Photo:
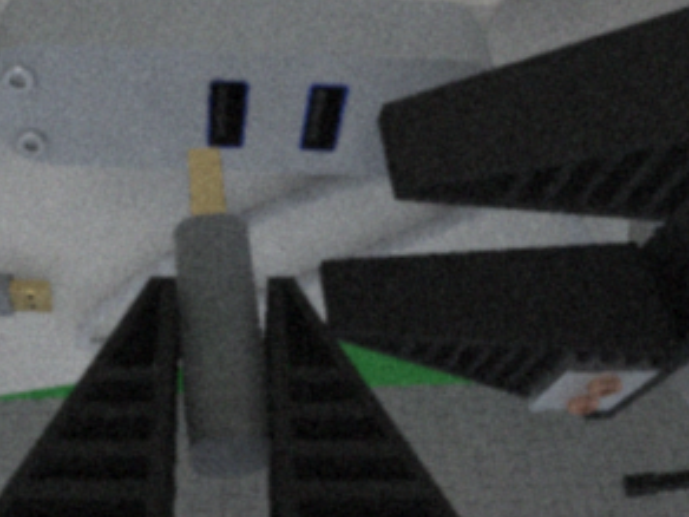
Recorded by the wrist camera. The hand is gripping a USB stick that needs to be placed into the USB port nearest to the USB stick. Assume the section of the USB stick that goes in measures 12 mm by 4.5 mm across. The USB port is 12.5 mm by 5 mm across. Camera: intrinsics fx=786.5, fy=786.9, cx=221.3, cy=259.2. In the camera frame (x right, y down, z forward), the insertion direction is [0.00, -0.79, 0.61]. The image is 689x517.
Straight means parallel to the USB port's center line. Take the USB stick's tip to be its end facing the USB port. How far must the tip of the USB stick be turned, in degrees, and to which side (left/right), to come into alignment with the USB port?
5 degrees, right

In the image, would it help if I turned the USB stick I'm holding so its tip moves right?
Yes

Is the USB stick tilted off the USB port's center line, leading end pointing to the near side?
yes

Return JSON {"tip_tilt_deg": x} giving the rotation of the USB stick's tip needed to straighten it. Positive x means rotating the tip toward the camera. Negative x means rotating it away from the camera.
{"tip_tilt_deg": -5}

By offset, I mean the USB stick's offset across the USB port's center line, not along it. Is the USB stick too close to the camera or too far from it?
Too far

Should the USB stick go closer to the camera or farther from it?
Closer

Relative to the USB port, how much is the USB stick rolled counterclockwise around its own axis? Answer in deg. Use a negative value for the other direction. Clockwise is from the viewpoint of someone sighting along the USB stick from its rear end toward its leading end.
3
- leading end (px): (204, 174)
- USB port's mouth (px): (227, 115)
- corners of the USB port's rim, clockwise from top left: (211, 81), (247, 82), (241, 146), (208, 145)
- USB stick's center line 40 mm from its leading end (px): (229, 444)
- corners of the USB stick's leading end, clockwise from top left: (187, 148), (220, 145), (219, 199), (189, 201)
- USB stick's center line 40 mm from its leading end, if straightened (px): (199, 435)
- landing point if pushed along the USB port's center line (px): (205, 131)
